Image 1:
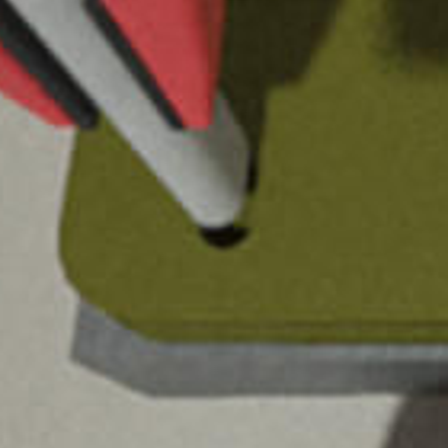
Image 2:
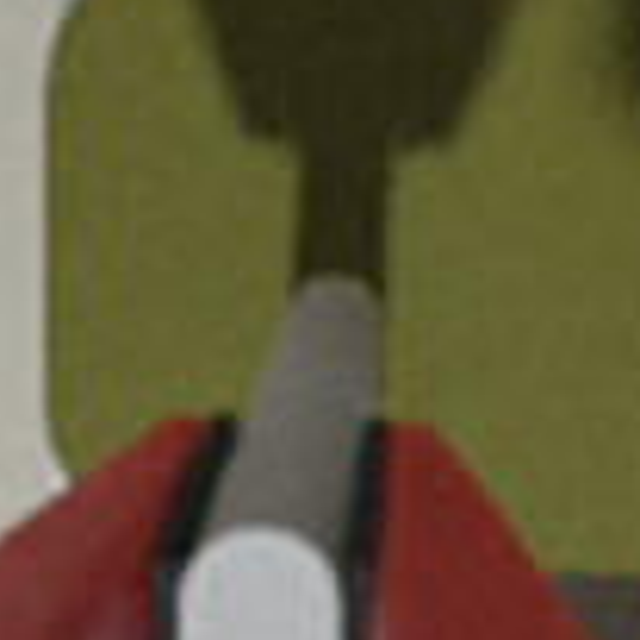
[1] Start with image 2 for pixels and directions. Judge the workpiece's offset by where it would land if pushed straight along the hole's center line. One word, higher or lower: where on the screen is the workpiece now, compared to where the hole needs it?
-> higher
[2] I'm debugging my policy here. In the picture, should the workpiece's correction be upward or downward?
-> Downward
